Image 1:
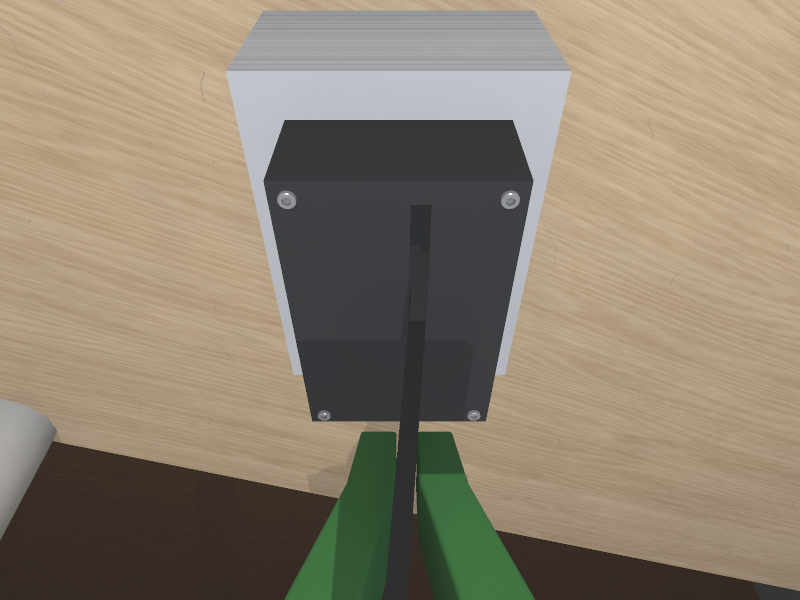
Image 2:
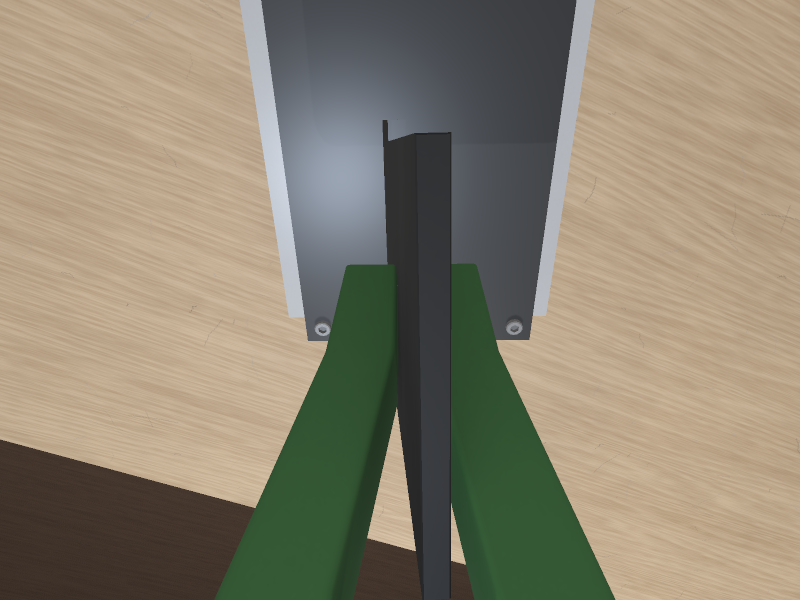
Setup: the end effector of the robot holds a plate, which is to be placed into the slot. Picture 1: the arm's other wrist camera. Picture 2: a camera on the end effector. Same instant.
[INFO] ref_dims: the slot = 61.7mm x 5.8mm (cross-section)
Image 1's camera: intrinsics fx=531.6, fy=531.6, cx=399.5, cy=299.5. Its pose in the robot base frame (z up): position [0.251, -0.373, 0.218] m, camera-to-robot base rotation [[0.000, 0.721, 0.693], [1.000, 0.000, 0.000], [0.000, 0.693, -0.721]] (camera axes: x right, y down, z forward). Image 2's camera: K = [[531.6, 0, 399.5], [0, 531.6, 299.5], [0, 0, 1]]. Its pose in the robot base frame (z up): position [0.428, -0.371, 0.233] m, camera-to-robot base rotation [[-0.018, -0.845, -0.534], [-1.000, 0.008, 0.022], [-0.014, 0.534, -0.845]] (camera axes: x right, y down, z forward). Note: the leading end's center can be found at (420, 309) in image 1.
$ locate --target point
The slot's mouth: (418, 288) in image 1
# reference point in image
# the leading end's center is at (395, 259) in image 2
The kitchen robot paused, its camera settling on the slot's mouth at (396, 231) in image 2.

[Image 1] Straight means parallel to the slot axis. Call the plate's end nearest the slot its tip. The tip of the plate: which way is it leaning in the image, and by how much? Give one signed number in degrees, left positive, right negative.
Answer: -6°

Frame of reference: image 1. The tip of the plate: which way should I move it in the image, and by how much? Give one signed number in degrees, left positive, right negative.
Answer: 6°

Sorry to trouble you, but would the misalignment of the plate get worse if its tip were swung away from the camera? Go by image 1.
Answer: No

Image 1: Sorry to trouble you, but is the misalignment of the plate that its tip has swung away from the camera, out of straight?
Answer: No

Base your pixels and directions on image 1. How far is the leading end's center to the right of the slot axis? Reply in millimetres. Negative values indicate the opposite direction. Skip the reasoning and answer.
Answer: 0.3

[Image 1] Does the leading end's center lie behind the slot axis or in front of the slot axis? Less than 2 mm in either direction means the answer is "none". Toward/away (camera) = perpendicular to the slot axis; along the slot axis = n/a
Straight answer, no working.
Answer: In front

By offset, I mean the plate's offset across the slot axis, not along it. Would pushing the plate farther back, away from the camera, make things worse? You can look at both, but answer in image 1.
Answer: No
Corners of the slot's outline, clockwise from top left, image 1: (410, 205), (431, 205), (424, 352), (408, 352)
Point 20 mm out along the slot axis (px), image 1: (420, 335)
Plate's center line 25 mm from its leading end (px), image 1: (414, 390)
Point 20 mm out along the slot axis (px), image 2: (394, 265)
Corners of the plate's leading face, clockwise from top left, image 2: (384, 142), (399, 142), (404, 363), (391, 363)
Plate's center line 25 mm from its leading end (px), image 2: (401, 281)
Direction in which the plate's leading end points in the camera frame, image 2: [-0.07, -0.27, 0.96]
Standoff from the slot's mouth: 12.1 mm
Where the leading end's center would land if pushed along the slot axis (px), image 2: (396, 239)
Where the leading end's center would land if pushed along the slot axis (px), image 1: (419, 282)
